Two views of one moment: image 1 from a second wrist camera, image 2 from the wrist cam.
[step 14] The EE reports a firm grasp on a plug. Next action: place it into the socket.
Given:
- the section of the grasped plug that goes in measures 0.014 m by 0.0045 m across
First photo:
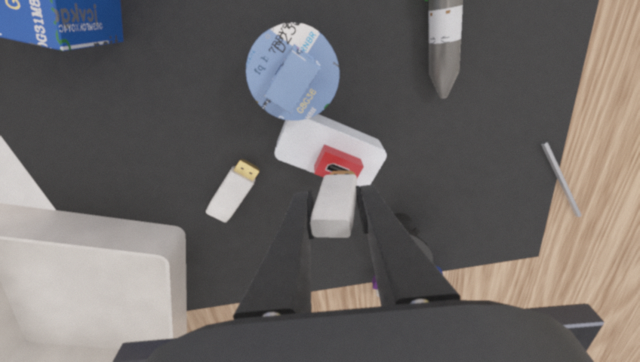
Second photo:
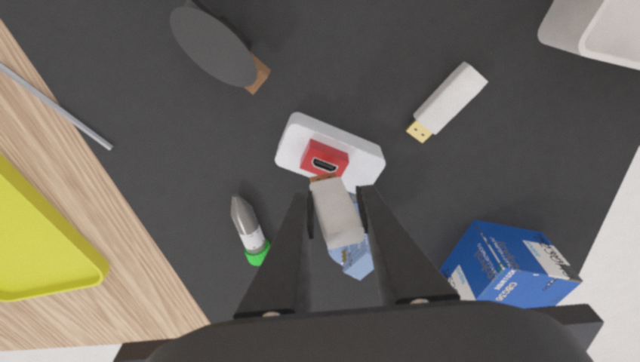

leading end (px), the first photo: (342, 174)
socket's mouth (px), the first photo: (339, 170)
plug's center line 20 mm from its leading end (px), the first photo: (338, 193)
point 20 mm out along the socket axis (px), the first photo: (342, 187)
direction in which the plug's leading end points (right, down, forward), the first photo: [0.17, -0.49, 0.86]
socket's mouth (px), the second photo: (324, 165)
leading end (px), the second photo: (322, 177)
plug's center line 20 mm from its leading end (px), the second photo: (330, 199)
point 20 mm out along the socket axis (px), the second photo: (324, 185)
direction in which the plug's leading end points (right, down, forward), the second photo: [-0.20, -0.55, 0.81]
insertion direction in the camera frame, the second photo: [0.00, -0.57, 0.83]
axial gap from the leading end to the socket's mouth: 9.0 mm
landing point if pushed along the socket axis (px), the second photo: (322, 168)
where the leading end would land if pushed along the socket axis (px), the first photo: (340, 166)

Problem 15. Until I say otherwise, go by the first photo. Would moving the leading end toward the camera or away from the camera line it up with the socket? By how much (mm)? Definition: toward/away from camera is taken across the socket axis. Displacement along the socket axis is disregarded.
away, 1.9 mm

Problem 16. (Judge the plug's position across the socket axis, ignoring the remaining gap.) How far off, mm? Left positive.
-1.4 mm

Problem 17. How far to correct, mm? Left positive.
1.4 mm

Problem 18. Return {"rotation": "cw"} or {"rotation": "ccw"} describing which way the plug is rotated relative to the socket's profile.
{"rotation": "ccw"}

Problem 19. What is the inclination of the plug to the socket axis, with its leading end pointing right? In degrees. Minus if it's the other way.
12

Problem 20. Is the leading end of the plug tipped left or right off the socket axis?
right
